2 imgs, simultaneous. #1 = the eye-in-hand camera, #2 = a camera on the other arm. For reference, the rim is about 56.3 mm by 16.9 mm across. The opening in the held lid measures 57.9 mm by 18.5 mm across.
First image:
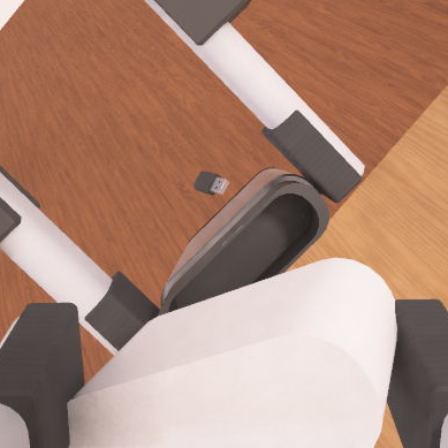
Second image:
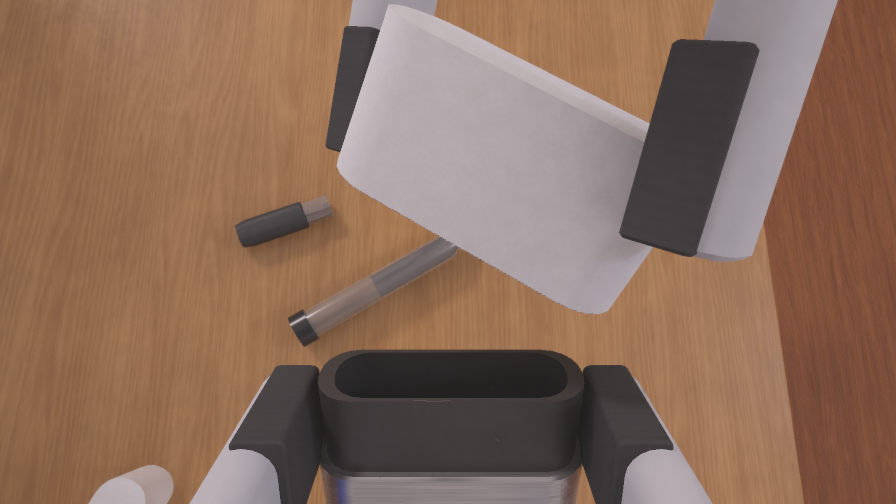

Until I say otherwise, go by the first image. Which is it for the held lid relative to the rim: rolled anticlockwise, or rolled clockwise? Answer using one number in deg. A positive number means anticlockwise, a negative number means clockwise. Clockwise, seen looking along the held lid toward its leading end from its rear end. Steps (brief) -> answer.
Across its leading end, its midline runs from [235, 289] to [279, 383]
Matched to the rim, that would run from [221, 297] to [294, 376]
So it's rolled about 20° clockwise
Answer: -20

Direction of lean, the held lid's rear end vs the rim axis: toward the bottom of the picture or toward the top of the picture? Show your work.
Leading end at [257, 336]
30 mm back along its center line: [204, 423]
If it were straight, that would be at [263, 390]
The difference has a component of 38.6 px toward the bottom of the picture
At about 6.02 px/mm, that's 38.6 / 6.02 = 6.4 mm
Its rear end leans asin(6.4 / 30) = 12° that way, so its leading end points toward the top of the picture
Answer: Down

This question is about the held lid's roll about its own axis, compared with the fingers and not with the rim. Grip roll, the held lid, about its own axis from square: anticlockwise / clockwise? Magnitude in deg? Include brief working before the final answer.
Across its leading end, its midline runs from [235, 289] to [279, 383]
Square in the fingers, that would run from [257, 287] to [257, 383]
So it's rolled about 27° anticlockwise
Answer: 27 degrees anticlockwise

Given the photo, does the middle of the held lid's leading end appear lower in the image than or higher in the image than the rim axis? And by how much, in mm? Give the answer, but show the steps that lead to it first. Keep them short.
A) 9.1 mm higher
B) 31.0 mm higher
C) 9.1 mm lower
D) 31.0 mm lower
Leading end at [257, 336], rim at [243, 267]
Gap along the axis ≈ 30.6 mm
Pushed straight on, it lands at [253, 302]
Its miss has a component of 34.4 px toward the bottom of the picture
Scale that way ≈ 3.77 px/mm
Offset = 34.4 / 3.77 = 9.1 mm
Answer: C

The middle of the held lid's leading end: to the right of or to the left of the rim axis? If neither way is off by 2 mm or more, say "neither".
Right

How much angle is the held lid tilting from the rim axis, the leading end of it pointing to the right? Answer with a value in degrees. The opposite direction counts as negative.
+19

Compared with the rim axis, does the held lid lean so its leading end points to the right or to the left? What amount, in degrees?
19 degrees right

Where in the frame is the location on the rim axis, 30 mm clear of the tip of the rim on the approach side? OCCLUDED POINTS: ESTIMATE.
[245, 293]

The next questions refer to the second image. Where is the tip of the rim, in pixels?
[451, 373]

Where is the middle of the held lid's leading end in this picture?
[473, 226]

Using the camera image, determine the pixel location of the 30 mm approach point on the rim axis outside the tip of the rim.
[451, 247]

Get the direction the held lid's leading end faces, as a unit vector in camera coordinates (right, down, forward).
[-0.39, 0.80, 0.46]

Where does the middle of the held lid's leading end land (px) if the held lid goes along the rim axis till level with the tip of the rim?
[470, 349]
